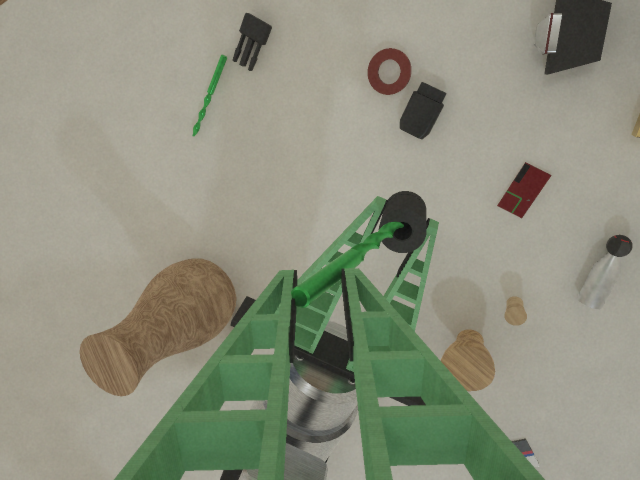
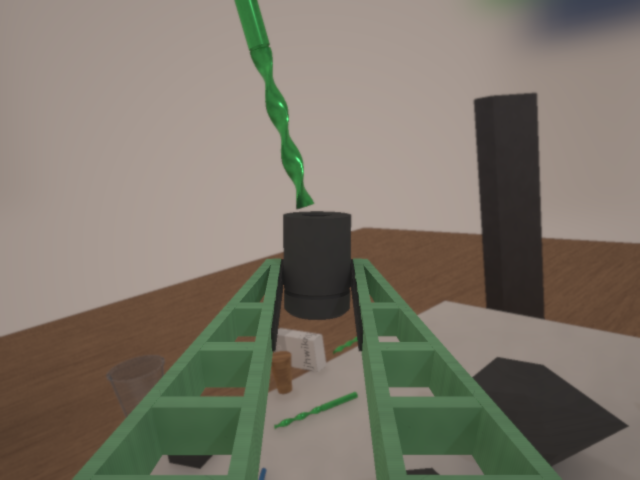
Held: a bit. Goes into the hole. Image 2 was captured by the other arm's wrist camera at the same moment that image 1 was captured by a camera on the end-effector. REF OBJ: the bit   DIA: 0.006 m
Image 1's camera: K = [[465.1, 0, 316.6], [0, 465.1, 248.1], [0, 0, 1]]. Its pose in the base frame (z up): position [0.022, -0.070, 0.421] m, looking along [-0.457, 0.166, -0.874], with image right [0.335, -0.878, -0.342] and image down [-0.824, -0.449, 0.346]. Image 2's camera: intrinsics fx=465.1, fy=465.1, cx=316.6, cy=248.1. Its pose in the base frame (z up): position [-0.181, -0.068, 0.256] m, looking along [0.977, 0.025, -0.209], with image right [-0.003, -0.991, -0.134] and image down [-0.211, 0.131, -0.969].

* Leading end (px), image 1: x=397, y=224
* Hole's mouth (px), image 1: x=402, y=231
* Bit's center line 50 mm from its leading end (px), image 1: x=346, y=262
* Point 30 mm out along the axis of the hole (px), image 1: x=398, y=260
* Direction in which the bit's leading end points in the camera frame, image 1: [0.46, -0.28, 0.84]
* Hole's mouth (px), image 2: x=317, y=214
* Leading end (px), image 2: x=305, y=206
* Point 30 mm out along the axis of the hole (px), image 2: x=317, y=105
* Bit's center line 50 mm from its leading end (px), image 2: x=253, y=27
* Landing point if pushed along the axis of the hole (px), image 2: x=305, y=213
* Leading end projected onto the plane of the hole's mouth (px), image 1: x=397, y=223
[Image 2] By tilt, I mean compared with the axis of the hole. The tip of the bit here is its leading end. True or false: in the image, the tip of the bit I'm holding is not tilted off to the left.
True
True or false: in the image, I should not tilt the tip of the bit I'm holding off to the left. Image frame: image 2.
False
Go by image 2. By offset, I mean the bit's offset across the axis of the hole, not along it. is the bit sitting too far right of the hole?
no
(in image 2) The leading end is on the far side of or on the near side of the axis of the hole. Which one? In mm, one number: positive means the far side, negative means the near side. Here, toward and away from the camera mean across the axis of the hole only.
2
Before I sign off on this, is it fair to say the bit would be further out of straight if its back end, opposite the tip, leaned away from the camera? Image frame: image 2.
No
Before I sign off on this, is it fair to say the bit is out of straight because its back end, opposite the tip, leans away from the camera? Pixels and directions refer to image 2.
No
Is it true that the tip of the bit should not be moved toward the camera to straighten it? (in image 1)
No
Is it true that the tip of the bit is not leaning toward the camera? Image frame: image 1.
Yes
